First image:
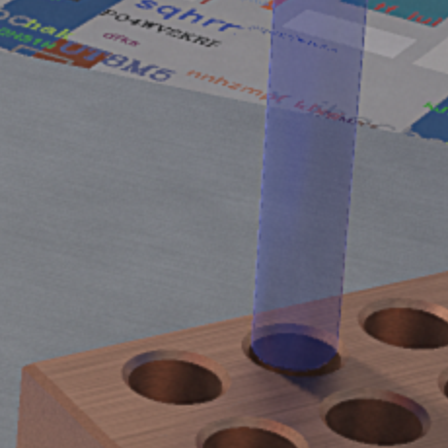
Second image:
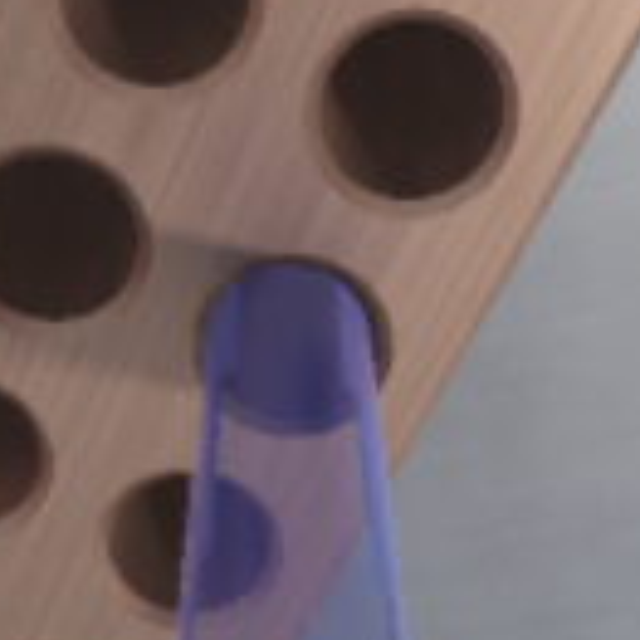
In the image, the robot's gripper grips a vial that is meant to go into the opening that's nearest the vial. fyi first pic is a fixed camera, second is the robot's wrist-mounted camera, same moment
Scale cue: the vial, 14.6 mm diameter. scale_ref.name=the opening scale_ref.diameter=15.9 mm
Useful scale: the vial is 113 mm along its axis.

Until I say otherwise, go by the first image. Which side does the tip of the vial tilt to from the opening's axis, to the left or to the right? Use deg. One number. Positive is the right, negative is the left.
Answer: 3

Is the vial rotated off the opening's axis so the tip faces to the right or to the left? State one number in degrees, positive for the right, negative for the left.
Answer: 3

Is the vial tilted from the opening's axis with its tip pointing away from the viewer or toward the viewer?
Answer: away

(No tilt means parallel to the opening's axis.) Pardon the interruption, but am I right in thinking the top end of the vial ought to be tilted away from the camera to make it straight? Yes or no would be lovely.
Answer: Yes

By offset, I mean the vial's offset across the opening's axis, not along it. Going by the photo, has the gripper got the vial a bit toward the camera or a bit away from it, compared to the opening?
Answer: A bit toward the camera, 1.4 mm.

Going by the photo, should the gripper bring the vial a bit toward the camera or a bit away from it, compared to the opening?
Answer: A bit away from the camera, 1.4 mm.
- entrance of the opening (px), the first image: x=295, y=349
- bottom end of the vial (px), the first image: x=294, y=349
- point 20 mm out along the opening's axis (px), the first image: x=309, y=246
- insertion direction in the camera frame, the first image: [-0.02, 0.84, 0.54]
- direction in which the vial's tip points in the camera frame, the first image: [0.04, 0.80, 0.60]
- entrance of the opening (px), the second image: x=292, y=348
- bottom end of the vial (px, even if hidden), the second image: x=288, y=339
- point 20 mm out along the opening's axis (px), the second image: x=294, y=453
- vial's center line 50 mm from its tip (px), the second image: x=290, y=589
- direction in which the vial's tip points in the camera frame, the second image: [0.00, -0.45, 0.89]
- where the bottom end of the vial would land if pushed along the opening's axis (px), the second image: x=288, y=335
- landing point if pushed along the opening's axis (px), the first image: x=293, y=353
